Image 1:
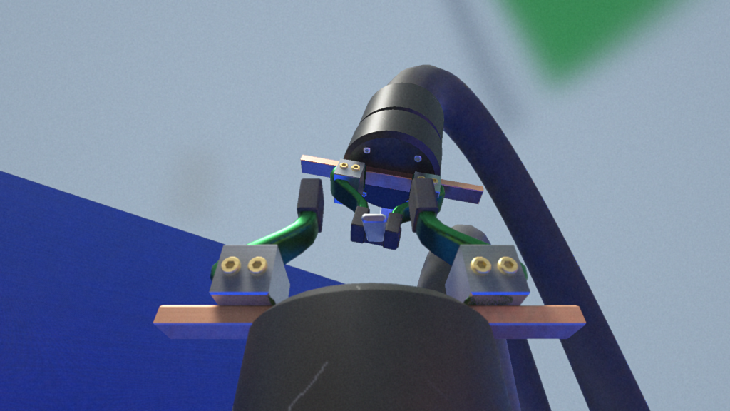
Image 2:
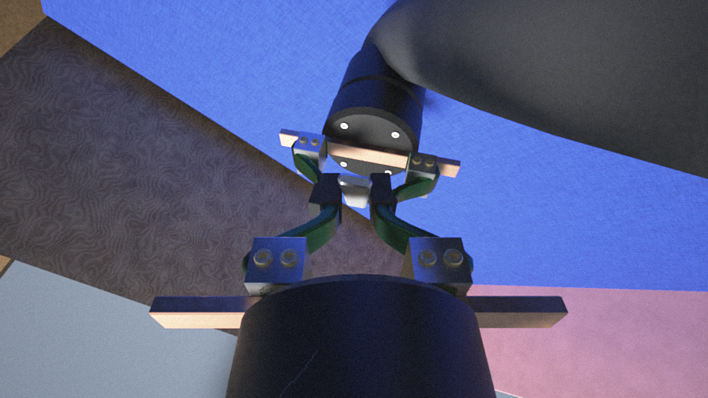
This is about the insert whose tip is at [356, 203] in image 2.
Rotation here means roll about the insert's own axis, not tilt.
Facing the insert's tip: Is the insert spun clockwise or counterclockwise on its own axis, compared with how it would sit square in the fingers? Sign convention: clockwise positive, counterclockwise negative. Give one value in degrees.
-11
